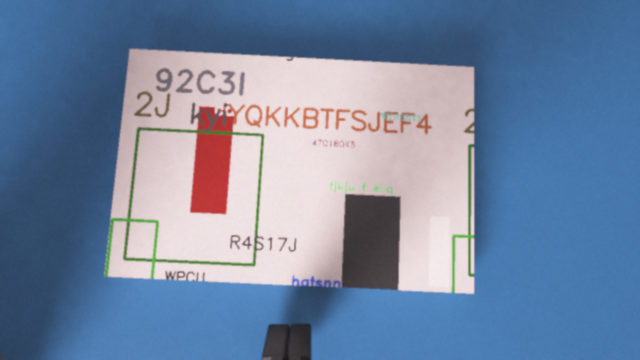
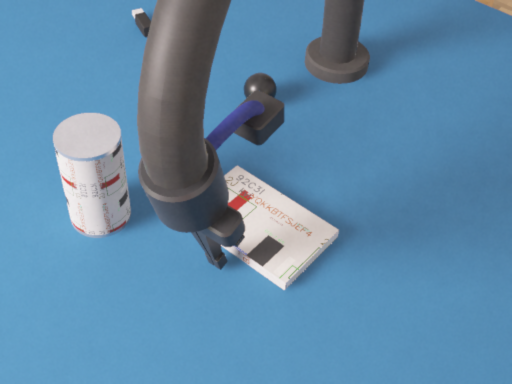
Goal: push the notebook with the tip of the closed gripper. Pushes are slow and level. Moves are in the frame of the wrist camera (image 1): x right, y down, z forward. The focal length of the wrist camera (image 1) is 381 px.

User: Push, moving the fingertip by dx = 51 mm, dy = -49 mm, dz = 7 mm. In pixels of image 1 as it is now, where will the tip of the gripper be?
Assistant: (410, 216)

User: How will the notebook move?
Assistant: It slides, and turns counterclockwise by about 25° (seen from above).

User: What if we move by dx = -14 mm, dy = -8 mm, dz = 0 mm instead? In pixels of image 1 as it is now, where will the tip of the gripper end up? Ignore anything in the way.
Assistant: (255, 319)
